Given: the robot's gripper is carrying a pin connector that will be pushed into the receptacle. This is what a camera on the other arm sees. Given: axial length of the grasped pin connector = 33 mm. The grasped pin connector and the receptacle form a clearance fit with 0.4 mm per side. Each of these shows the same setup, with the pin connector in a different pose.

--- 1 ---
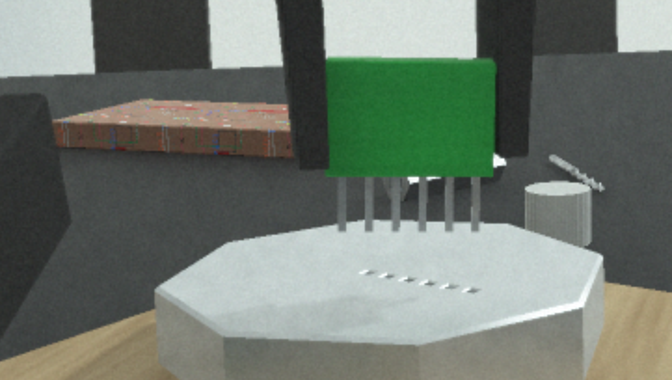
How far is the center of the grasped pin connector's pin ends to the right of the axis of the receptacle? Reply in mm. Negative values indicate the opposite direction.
-1.6
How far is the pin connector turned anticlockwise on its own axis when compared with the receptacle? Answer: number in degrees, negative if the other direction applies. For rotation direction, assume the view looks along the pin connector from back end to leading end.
38
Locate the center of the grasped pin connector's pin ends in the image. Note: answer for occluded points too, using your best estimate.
(409, 230)
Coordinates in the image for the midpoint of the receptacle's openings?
(418, 281)
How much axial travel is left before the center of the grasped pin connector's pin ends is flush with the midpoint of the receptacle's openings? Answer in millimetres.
11.4 mm

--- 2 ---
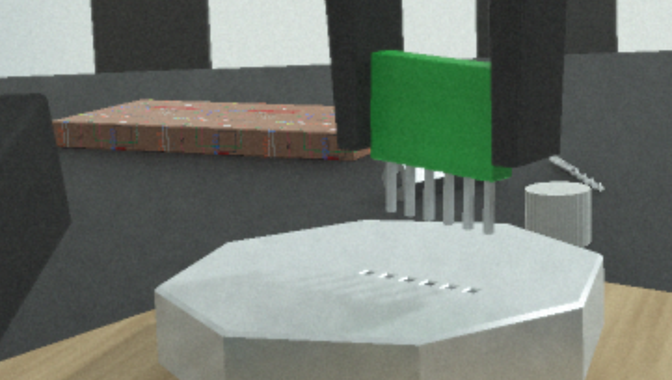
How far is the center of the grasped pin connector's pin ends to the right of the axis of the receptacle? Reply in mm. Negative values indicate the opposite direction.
4.2
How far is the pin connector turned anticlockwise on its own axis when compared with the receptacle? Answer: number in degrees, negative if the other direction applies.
-4
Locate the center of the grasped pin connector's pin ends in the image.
(438, 222)
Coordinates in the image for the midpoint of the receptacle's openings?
(418, 281)
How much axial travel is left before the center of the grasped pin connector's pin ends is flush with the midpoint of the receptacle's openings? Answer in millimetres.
10.3 mm

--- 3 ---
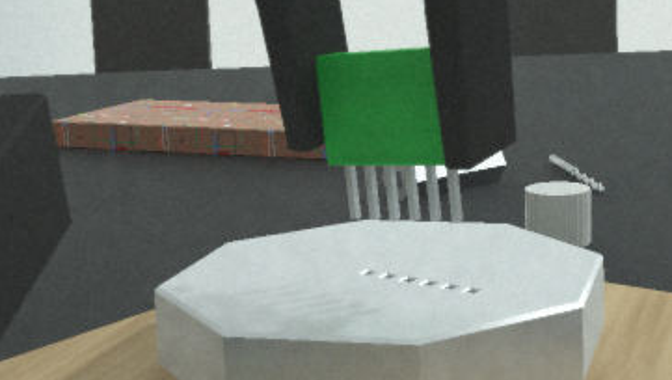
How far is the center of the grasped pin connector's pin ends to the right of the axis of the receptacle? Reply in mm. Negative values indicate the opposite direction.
-2.3
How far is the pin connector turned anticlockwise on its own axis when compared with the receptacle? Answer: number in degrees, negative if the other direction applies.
-1
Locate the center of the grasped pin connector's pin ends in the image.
(405, 219)
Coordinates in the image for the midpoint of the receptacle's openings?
(418, 281)
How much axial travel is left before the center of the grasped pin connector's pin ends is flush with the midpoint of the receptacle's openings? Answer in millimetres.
12.7 mm

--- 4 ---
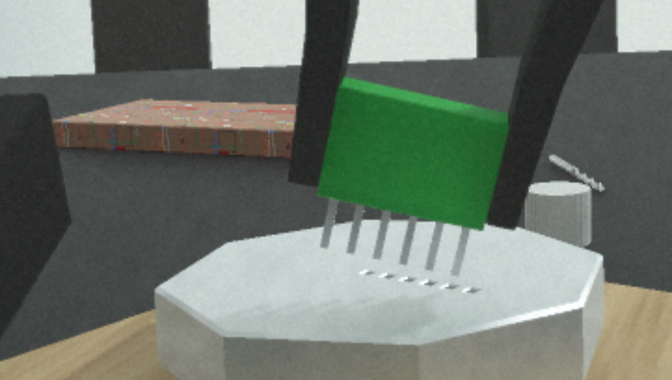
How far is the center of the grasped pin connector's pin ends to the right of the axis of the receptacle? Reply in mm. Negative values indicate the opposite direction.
-5.4
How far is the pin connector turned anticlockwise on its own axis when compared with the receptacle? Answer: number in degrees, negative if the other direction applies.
34
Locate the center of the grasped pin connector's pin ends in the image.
(390, 260)
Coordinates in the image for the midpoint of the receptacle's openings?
(418, 281)
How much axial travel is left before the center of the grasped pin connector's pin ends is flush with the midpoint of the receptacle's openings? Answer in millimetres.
6.3 mm

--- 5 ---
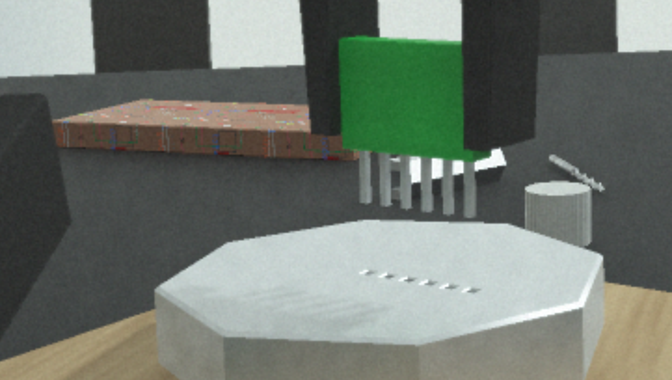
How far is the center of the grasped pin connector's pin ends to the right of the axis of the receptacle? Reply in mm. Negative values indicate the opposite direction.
0.0
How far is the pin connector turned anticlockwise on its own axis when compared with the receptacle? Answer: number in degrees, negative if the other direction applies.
0
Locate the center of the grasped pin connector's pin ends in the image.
(416, 209)
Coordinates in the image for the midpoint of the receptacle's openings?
(418, 281)
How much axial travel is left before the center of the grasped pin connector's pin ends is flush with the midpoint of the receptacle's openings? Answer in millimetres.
14.4 mm

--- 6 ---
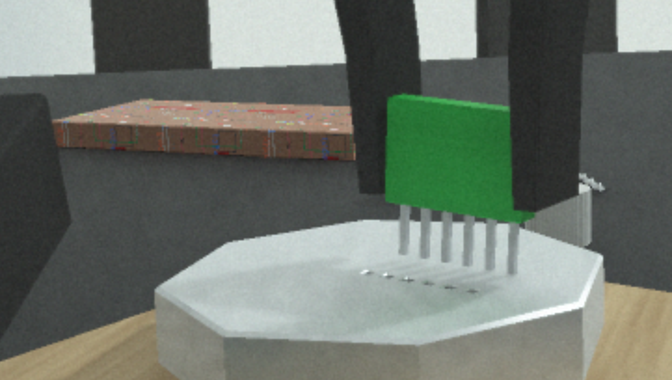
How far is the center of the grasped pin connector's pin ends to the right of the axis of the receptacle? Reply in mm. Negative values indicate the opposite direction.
7.7
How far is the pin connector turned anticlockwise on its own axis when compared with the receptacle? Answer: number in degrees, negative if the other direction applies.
6
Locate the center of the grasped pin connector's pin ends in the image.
(456, 263)
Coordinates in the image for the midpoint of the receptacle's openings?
(418, 281)
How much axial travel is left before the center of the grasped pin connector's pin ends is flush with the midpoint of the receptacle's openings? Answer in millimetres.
0.9 mm
